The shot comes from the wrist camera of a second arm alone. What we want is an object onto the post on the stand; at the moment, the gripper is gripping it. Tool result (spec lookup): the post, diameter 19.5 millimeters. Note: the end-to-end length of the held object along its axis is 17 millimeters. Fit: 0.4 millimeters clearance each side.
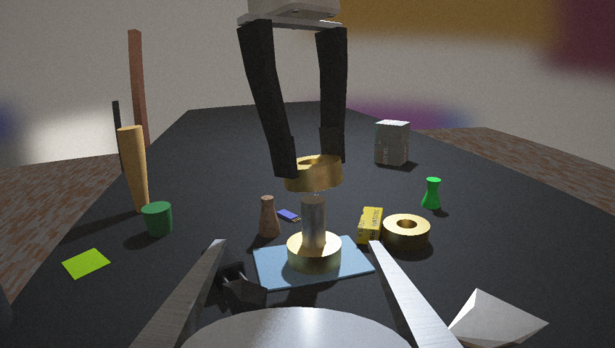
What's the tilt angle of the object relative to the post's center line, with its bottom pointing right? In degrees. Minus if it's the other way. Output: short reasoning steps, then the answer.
Bottom at (314, 183)
10 mm back along its center line: (312, 170)
If it were straight, that would be at (313, 170)
The difference has a component of 1.6 px left
At about 1.34 px/mm, that's 1.6 / 1.34 = 1.2 mm
Its upper end leans asin(1.2 / 10) = 7° that way, so its bottom points right
Final answer: 7

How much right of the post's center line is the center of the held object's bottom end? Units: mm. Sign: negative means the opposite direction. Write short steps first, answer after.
Bottom at (314, 183), post at (313, 199)
Gap along the axis ≈ 12.8 mm
Pushed straight on, it lands at (314, 198)
Its miss has a component of 1.1 px right
Scale that way ≈ 1.3 px/mm
Offset = 1.1 / 1.3 = 0.8 mm
Final answer: 0.8
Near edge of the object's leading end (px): (314, 192)
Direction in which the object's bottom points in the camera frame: [0.14, 0.96, 0.25]
